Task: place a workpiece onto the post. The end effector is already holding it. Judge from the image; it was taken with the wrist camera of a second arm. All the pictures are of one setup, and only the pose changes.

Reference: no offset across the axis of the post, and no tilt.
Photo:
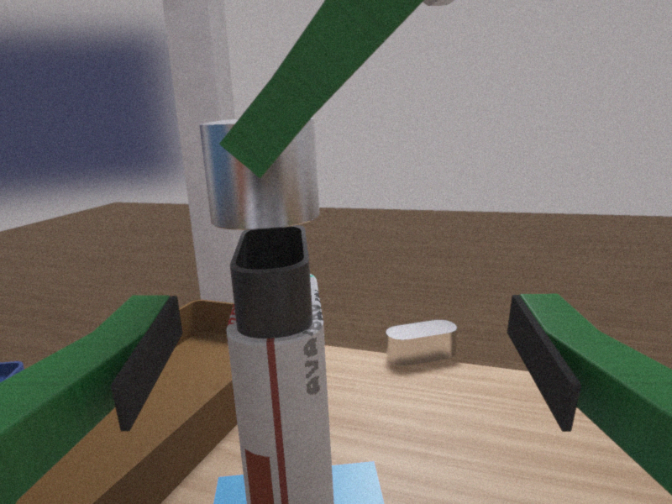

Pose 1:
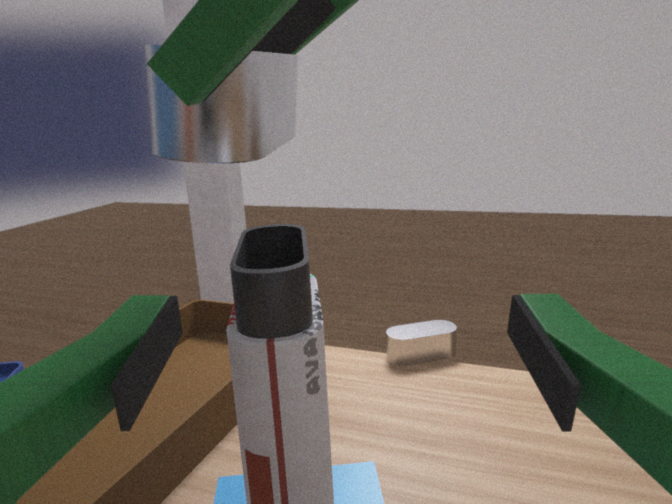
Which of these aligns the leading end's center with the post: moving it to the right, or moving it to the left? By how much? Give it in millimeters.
7.7 mm right
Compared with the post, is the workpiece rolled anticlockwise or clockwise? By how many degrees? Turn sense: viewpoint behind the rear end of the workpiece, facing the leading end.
12° clockwise
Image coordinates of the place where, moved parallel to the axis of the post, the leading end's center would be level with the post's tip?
(243, 246)
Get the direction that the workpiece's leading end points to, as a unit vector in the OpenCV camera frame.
[-0.06, 0.93, 0.35]

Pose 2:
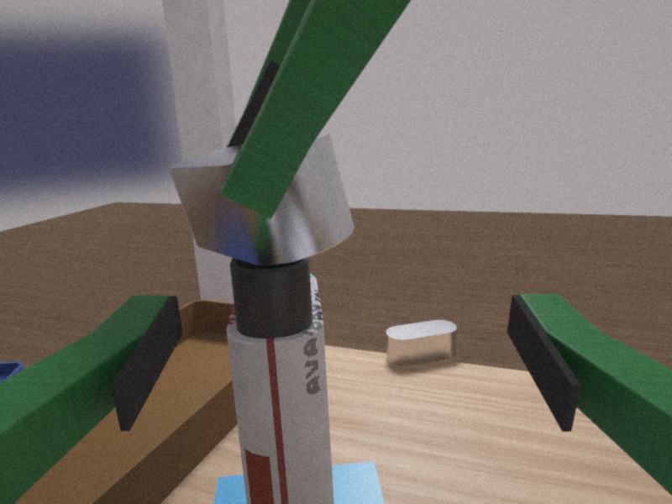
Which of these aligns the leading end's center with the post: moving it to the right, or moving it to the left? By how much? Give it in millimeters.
0.8 mm right
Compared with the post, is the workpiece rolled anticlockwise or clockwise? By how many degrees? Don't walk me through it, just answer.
30° anticlockwise
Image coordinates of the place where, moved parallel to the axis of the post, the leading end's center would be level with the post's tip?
(269, 252)
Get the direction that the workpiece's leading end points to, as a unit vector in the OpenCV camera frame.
[0.25, 0.92, 0.31]
